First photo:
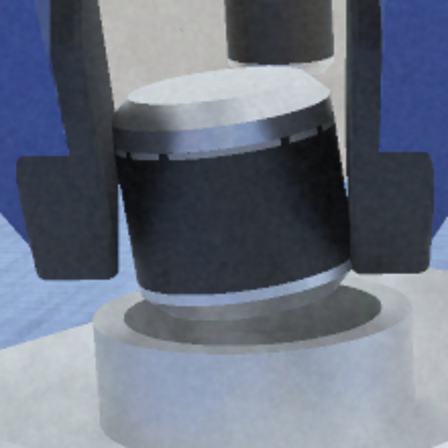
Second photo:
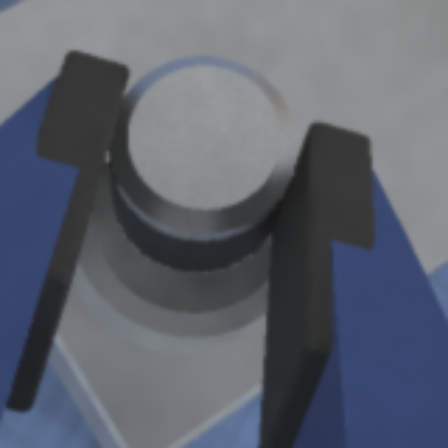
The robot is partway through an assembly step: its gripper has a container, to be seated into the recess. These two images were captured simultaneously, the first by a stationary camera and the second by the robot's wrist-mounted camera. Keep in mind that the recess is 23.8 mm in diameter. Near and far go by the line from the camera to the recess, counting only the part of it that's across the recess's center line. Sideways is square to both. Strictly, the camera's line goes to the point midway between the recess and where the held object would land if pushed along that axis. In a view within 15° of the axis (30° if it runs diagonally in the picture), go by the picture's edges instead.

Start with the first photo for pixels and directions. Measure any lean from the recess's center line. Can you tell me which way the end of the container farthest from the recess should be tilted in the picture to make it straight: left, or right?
Right
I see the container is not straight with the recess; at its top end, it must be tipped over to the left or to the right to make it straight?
It must be tipped to the right.
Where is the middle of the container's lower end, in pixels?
[252, 295]
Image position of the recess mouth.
[253, 311]
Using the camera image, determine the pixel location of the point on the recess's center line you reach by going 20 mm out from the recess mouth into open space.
[242, 100]
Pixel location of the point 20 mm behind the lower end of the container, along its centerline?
[217, 87]
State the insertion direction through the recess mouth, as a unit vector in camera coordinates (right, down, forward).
[0.00, 0.96, 0.29]
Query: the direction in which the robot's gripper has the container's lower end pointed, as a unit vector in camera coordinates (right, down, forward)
[0.10, 0.95, 0.30]
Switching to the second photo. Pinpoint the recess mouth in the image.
[193, 212]
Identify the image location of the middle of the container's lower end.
[197, 194]
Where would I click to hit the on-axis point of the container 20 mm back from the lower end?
[204, 136]
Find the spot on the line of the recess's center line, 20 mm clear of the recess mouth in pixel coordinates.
[218, 162]
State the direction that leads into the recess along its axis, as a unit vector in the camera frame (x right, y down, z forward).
[-0.22, 0.42, 0.88]
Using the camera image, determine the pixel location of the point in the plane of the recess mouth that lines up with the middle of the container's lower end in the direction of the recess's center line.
[196, 197]
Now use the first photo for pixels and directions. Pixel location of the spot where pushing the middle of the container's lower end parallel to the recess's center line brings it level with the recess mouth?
[252, 305]
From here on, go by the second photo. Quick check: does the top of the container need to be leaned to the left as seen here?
No.
